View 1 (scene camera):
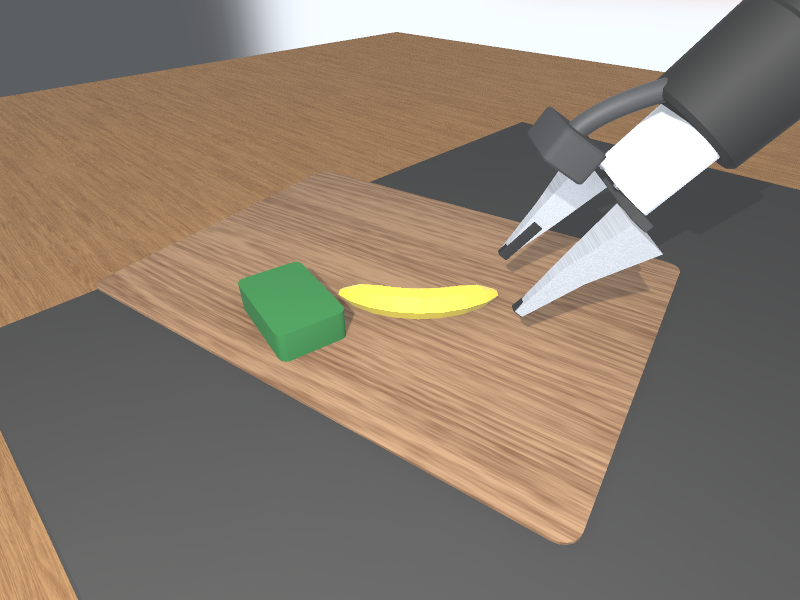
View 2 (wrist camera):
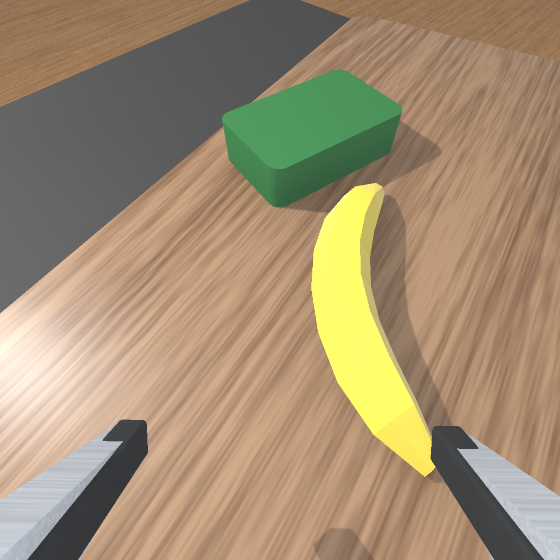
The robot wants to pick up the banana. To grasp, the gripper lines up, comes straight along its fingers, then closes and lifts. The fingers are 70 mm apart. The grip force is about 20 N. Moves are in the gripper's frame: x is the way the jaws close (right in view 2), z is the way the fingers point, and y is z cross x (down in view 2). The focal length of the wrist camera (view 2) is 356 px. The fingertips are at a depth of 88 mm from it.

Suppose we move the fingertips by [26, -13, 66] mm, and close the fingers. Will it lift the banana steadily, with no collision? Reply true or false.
true
